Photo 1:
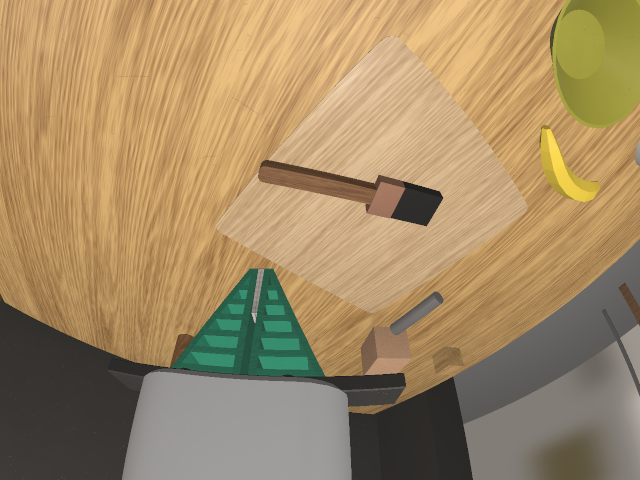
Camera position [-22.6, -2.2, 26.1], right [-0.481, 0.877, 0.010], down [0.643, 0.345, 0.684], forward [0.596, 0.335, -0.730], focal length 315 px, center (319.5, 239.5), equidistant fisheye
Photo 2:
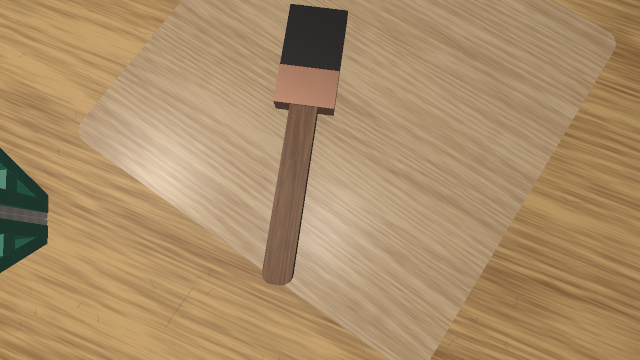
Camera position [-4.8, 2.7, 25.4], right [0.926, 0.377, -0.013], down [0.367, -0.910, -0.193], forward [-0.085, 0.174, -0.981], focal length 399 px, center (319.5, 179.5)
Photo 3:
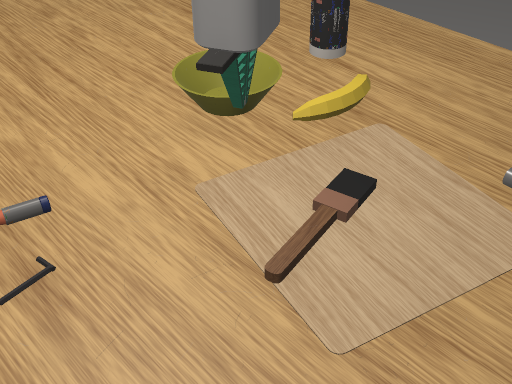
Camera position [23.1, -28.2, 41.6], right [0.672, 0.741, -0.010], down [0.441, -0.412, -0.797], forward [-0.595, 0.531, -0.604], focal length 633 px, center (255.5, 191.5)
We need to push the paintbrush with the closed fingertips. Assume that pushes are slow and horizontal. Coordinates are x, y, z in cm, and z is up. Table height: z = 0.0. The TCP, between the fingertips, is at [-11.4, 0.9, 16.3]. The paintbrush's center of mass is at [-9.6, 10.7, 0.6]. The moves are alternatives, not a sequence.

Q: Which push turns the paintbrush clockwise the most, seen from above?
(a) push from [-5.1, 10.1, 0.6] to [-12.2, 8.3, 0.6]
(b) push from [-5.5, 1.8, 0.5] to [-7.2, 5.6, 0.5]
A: (a)

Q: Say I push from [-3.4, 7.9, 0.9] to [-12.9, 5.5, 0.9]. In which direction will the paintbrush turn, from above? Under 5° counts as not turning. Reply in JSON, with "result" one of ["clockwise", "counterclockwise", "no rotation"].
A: {"result": "clockwise"}

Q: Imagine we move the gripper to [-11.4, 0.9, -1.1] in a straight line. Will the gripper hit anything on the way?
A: Yes.

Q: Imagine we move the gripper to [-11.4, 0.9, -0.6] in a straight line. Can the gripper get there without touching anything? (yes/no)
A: no
